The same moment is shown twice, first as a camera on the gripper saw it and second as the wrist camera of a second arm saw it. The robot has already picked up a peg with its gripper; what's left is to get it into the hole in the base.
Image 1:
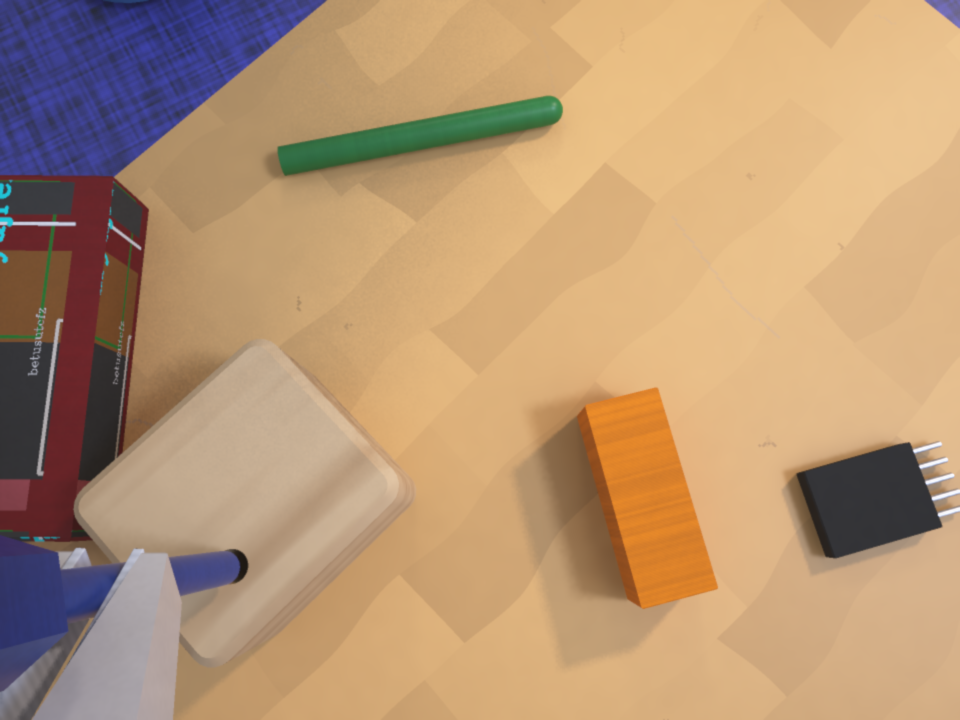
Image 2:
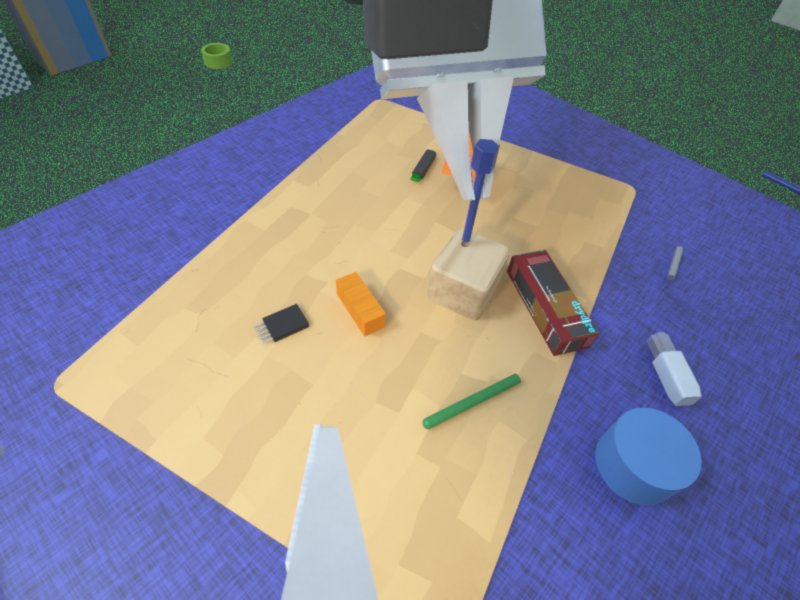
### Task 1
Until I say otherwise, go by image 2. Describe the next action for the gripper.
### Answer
It's lined up and straight, so guide it straight in.
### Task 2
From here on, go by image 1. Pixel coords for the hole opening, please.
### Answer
x=231, y=566
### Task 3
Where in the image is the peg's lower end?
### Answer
x=223, y=568
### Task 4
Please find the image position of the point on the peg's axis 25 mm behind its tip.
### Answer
x=157, y=579
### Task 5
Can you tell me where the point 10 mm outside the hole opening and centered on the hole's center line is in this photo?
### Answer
x=209, y=570
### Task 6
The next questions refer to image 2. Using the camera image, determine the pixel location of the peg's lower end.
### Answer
x=466, y=239
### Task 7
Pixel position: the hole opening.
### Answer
x=465, y=244
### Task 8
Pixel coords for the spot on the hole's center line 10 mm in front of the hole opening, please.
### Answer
x=467, y=233
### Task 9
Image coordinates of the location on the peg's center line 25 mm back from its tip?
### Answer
x=472, y=211
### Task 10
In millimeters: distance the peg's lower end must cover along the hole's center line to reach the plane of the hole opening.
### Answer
3.8 mm
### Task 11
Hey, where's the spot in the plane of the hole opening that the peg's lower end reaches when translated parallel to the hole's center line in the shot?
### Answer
x=465, y=244
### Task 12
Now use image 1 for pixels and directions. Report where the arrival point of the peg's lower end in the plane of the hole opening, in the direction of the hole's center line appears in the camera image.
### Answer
x=231, y=566
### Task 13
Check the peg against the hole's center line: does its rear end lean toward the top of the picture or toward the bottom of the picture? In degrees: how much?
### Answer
0°
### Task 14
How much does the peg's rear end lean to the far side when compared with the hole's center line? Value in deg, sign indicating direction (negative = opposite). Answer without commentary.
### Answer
0
